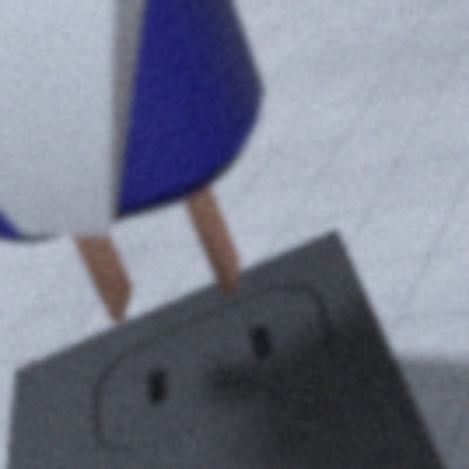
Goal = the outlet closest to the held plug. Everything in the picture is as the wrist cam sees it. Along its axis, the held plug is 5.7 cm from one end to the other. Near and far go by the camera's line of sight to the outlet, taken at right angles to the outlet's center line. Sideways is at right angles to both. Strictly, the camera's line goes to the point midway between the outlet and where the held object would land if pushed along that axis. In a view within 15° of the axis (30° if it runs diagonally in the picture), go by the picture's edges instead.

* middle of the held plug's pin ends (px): (177, 293)
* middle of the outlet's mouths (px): (208, 363)
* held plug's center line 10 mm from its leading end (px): (143, 216)
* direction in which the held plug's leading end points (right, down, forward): [0.28, 0.79, 0.54]
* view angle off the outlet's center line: 61°
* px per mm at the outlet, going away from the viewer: 4.3

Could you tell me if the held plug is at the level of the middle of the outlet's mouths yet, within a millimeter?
no
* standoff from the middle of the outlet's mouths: 9.1 mm
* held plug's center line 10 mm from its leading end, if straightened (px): (138, 216)
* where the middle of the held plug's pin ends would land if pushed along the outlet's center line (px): (211, 359)

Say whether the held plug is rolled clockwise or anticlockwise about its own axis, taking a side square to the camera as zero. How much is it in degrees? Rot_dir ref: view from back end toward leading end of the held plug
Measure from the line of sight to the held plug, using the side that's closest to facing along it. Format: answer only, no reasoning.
20° clockwise

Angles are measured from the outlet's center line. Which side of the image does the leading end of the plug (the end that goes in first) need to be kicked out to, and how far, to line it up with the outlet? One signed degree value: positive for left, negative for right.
-3°

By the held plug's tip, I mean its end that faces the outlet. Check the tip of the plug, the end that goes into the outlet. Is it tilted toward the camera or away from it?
Away from it

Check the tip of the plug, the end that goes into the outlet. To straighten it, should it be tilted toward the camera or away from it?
Toward the camera

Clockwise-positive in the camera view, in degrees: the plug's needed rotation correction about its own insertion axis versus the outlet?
-13°

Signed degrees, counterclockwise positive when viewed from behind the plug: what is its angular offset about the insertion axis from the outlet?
-13

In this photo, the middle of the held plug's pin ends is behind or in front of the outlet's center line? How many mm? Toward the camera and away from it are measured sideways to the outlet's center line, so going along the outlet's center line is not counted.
0.6 mm behind
